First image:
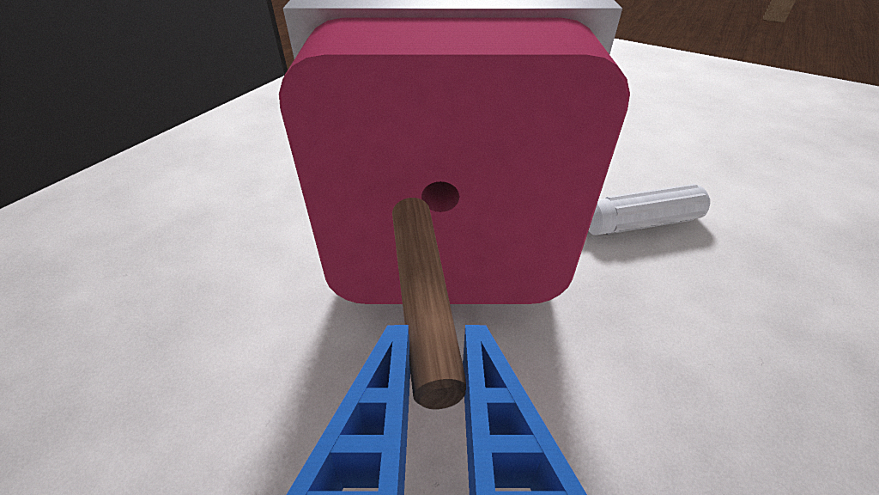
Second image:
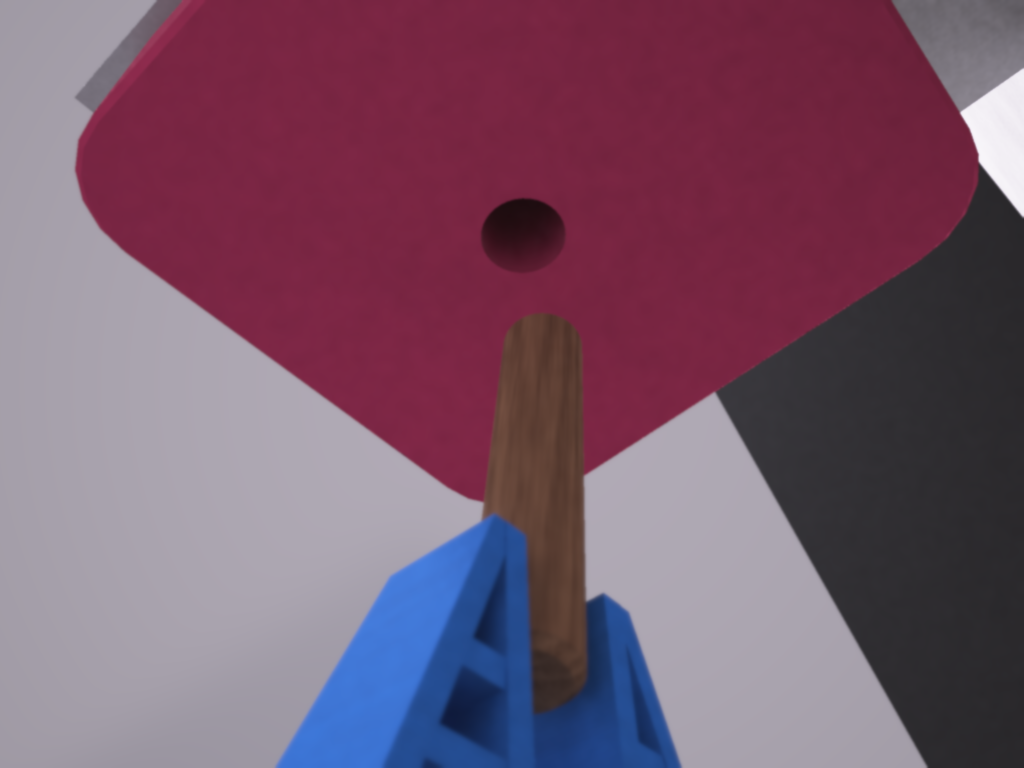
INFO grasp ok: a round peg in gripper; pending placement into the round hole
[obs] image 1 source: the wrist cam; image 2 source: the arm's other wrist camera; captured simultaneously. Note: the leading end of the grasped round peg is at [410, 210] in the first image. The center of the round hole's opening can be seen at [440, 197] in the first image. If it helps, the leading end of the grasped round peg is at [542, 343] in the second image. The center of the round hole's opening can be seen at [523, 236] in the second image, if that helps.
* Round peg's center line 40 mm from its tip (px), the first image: [433, 349]
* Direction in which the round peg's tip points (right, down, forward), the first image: [-0.15, -0.69, 0.71]
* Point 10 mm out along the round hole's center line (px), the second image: [527, 281]
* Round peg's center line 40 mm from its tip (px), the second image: [529, 588]
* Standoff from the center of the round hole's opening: 1.1 cm
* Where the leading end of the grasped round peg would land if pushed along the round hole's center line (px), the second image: [537, 293]
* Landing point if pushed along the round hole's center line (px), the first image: [412, 184]

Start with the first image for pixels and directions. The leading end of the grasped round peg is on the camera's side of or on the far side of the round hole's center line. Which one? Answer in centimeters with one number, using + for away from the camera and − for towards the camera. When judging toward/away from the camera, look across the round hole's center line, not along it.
-0.4

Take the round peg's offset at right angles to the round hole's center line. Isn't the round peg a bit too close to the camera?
Yes

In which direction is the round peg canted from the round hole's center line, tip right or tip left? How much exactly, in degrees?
Left, 8 degrees
